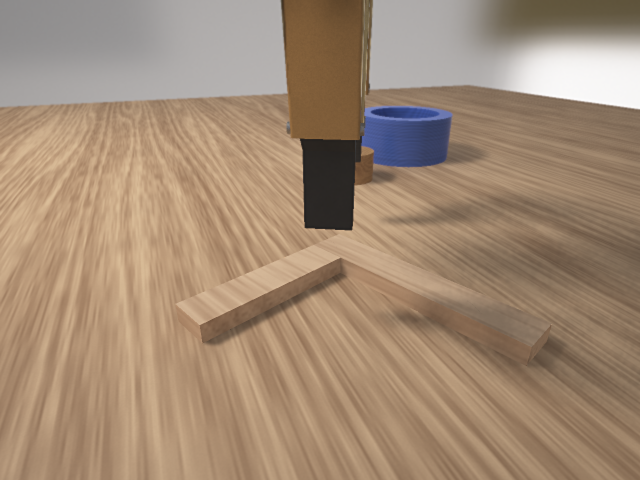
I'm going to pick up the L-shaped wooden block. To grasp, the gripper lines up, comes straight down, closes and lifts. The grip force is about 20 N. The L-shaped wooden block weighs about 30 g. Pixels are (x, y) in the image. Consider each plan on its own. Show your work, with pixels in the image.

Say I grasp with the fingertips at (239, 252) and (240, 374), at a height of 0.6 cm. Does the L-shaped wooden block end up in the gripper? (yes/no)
Way in: clear.
The fingers overlap it by 0.4 cm from their tips.
Width at the pads: 4.1 cm
Once gripped, the pads press on it head-on.
Weight: about 30 g
Center of mass: (353, 286), 5.9 cm horizontally from the middle of where it's gripped
The pads can hold that.
Answer: yes

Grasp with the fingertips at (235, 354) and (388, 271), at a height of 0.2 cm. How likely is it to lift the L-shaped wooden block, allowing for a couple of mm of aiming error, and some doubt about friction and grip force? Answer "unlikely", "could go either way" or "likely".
Way in: a finger hits the L-shaped wooden block at (375, 253).
Answer: unlikely

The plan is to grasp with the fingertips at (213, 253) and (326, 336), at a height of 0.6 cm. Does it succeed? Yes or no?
Way in: clear.
The fingers overlap it by 0.4 cm from their tips.
Width at the pads: 2.3 cm
Once gripped, the pads press on it head-on.
Weight: about 30 g
Center of mass: (353, 286), 4.9 cm horizontally from the middle of where it's gripped
The pads can hold that.
Answer: Yes

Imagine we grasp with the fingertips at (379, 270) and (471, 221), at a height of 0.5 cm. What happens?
Way in: a finger hits the L-shaped wooden block at (393, 269).
Answer: A finger hits the L-shaped wooden block on the way in.
